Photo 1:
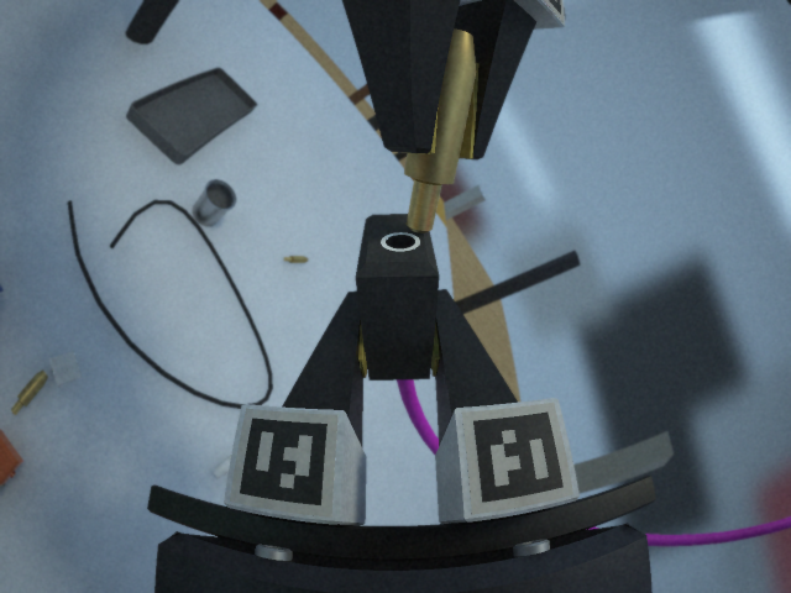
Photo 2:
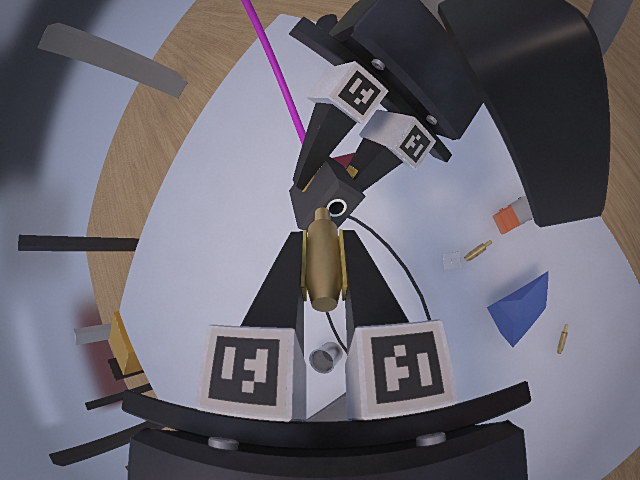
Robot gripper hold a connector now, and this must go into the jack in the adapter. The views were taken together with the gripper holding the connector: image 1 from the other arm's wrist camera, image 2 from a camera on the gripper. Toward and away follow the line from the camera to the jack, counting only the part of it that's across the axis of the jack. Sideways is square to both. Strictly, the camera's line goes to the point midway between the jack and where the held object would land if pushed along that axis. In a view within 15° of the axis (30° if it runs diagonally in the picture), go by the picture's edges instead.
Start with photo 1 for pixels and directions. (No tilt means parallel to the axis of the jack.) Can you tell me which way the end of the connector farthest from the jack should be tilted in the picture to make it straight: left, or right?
Left
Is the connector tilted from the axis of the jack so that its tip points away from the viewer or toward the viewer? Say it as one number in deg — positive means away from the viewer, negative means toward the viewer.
-7
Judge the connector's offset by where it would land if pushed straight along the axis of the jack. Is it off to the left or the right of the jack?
right
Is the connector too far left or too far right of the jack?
right
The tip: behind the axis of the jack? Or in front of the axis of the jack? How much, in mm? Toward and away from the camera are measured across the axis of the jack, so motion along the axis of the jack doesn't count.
4 mm behind
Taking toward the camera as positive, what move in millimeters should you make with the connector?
4 mm
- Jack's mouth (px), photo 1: [400, 241]
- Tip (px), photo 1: [418, 229]
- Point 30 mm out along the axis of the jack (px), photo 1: [397, 80]
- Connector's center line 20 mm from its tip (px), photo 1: [437, 132]
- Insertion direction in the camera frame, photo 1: [0.02, 0.78, 0.63]
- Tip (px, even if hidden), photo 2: [322, 212]
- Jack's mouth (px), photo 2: [336, 208]
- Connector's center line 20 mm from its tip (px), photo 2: [323, 249]
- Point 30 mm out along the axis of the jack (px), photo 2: [364, 266]
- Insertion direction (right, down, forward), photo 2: [-0.21, -0.64, 0.74]
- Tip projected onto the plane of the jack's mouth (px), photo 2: [322, 211]
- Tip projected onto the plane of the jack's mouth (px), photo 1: [418, 232]
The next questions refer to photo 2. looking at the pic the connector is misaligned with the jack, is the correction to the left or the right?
to the right
